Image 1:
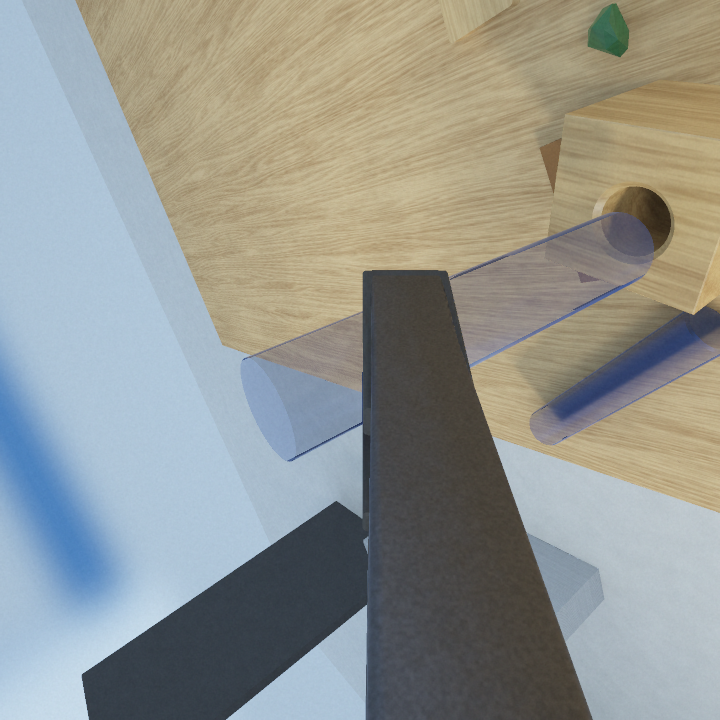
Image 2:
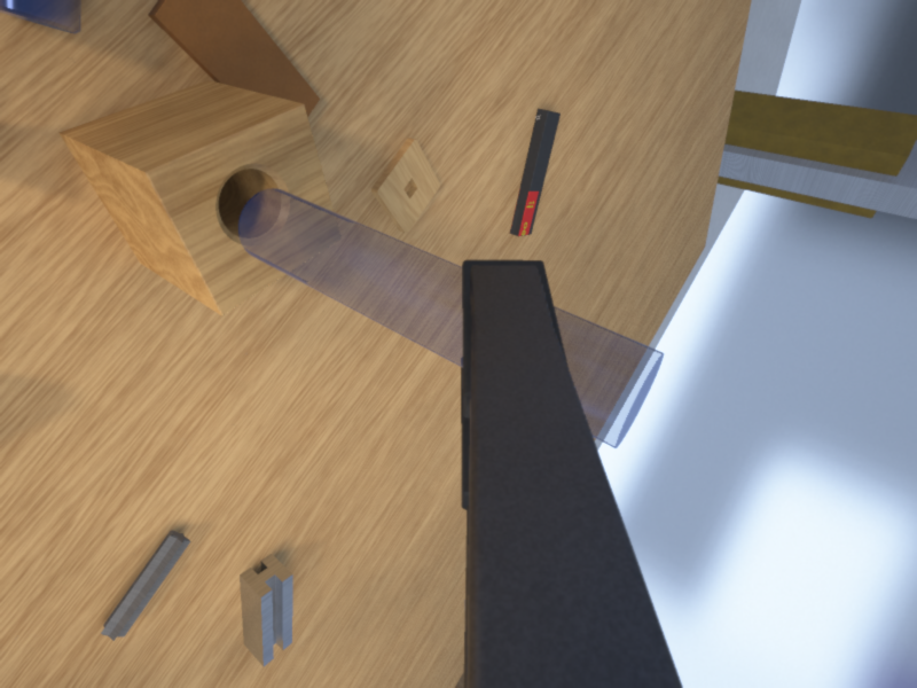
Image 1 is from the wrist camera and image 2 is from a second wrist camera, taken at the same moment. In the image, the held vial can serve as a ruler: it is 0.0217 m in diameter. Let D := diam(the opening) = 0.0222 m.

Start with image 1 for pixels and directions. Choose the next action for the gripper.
Tilt the held vial's back end 3.9 degrees down in the image, pivoting on its tip. Move the held vial 4.5 mm up in the image and 3.1 mm away from the camera. Then guide it straight in.
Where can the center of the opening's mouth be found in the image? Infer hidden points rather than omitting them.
(630, 224)
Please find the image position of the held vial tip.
(618, 248)
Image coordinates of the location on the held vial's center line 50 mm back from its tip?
(501, 302)
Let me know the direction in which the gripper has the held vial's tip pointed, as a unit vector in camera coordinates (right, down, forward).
[0.81, -0.36, 0.46]
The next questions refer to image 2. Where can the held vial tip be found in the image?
(268, 223)
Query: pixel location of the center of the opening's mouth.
(255, 206)
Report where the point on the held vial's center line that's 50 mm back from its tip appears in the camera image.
(395, 284)
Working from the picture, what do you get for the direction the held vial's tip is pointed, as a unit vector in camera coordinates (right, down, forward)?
[-0.81, -0.41, 0.42]
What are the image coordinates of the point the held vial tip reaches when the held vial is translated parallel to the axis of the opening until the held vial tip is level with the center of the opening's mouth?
(239, 210)
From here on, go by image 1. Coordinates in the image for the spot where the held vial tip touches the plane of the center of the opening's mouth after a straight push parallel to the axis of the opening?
(646, 232)
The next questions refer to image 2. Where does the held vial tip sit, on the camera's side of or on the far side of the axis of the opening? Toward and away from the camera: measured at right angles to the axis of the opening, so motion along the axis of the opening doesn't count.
Camera's side
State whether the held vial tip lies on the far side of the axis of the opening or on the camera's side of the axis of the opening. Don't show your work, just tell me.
Camera's side
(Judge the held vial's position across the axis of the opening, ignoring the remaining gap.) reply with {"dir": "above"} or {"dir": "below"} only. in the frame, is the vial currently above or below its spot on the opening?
{"dir": "below"}
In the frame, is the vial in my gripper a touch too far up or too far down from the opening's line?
down
